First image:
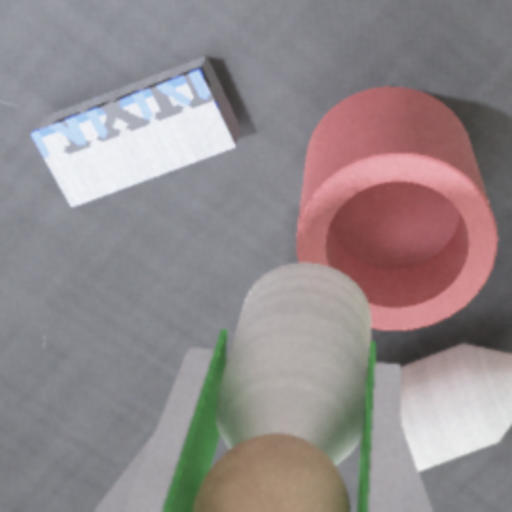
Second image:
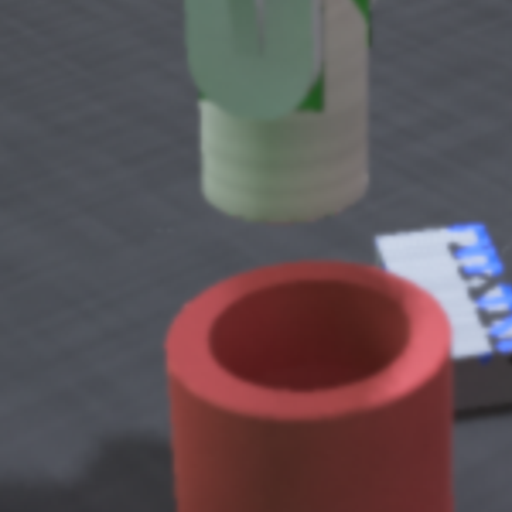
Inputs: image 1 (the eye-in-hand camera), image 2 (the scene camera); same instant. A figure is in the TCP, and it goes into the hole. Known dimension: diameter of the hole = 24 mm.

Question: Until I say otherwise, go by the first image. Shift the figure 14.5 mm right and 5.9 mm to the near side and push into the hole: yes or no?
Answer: No. Swing the figure's tail end 3 degrees right, pivoting on its leading end. Then make that move, and push it straight in.
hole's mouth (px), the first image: [397, 246]
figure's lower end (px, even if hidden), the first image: [307, 317]
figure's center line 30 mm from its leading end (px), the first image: [281, 464]
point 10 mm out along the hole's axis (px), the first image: [400, 279]
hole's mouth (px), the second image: [309, 333]
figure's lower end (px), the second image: [286, 187]
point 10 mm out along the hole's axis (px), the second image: [307, 259]
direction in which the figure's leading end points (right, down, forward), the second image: [-0.01, 0.95, 0.32]
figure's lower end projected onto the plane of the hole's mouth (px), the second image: [289, 265]
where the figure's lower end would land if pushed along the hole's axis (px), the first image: [310, 277]
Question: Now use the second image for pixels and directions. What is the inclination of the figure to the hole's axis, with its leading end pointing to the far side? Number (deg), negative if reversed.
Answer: -3
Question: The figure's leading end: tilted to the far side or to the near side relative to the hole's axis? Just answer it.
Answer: near side
